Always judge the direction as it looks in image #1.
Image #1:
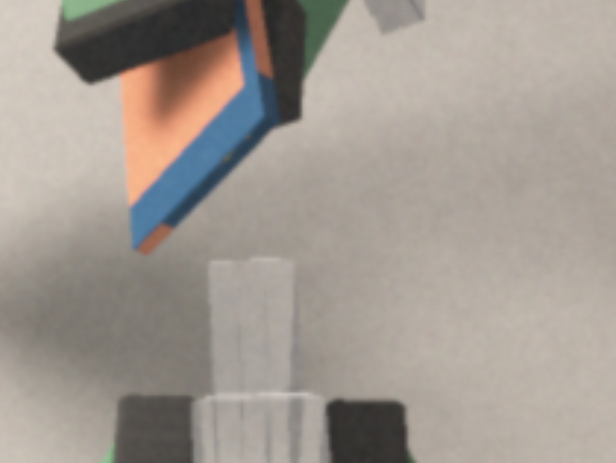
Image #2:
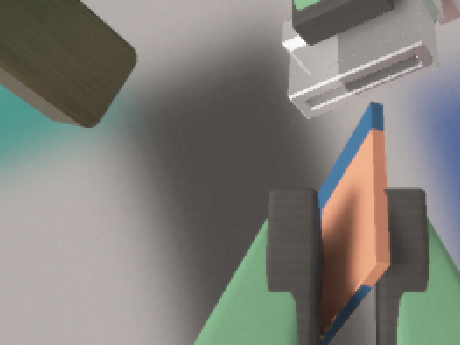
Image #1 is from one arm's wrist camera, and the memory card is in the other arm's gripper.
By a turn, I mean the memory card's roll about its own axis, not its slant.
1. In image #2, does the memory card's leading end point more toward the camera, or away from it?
Away
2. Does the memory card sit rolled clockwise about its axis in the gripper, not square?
No
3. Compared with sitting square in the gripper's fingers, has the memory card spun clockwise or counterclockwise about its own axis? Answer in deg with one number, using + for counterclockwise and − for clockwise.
23
